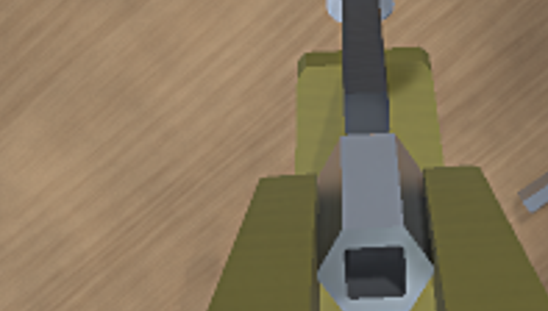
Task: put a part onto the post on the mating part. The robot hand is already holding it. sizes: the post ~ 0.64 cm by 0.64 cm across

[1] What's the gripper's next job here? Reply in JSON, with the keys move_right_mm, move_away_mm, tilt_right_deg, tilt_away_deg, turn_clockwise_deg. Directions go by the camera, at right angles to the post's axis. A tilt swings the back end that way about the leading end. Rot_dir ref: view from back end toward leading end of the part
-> {"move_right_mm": 0.0, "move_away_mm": 0.0, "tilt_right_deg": 0, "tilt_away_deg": 0, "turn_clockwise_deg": 0}
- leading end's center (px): [370, 174]
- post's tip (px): [366, 113]
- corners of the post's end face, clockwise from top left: [342, 94], [388, 91], [390, 132], [345, 135]
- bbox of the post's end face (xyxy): [342, 91, 390, 135]
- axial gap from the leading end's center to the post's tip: 17.9 mm
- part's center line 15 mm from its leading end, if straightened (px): [373, 234]
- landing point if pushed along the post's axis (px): [366, 113]
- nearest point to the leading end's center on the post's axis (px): [370, 174]
